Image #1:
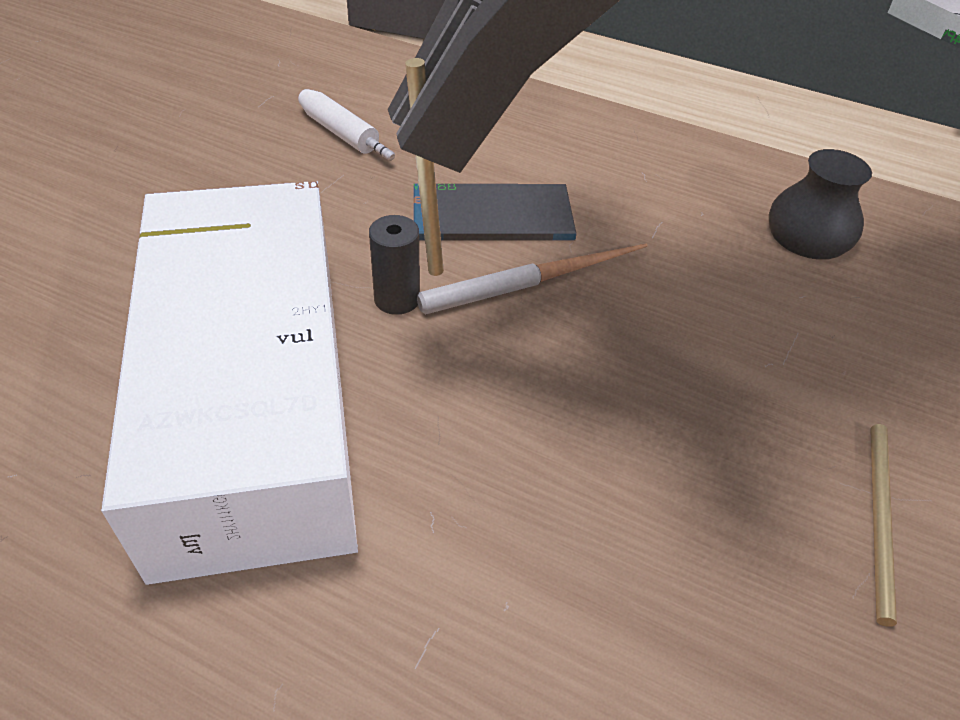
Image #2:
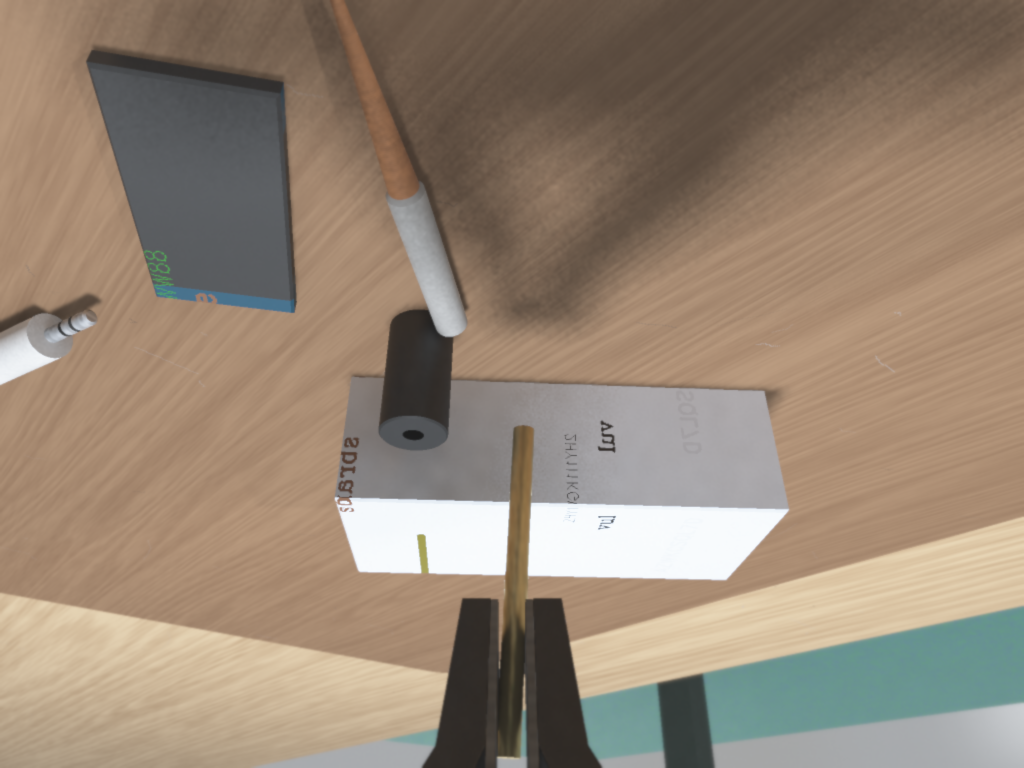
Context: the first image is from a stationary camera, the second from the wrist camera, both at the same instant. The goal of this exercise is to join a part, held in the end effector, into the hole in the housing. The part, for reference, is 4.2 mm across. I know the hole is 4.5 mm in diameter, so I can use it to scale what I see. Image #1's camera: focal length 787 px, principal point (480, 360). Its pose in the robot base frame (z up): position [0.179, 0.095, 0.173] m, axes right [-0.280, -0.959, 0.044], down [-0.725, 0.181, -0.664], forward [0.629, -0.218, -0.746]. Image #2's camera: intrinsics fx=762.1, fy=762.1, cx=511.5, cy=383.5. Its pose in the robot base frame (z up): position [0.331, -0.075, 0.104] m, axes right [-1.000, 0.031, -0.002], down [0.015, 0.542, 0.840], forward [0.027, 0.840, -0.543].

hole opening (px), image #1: (393, 229)
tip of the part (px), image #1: (436, 270)
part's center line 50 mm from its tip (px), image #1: (418, 98)
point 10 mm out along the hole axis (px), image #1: (392, 201)
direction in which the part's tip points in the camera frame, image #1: [0.04, 0.69, 0.73]
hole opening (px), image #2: (413, 435)
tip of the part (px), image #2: (523, 429)
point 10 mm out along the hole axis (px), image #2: (409, 478)
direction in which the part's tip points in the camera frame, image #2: [0.05, -0.88, 0.48]
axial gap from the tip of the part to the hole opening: 3 mm
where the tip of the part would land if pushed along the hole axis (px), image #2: (523, 417)
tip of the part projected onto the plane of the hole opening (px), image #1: (436, 278)
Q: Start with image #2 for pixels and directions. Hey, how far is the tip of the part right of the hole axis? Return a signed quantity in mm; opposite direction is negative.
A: 22
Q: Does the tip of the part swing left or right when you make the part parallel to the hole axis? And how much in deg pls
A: left, 3 degrees
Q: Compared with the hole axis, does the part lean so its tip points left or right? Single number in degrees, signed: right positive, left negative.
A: 3
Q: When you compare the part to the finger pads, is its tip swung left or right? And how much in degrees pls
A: right, 3 degrees
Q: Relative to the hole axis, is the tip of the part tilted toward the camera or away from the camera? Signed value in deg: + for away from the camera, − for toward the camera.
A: -4
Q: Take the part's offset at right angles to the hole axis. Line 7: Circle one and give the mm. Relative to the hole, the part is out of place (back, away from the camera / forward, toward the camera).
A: Forward, toward the camera, 9 mm
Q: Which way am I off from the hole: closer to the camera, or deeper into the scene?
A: Closer to the camera.
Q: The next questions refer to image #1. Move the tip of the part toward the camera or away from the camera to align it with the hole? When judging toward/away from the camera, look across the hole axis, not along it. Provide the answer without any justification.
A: away
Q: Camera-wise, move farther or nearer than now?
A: Farther
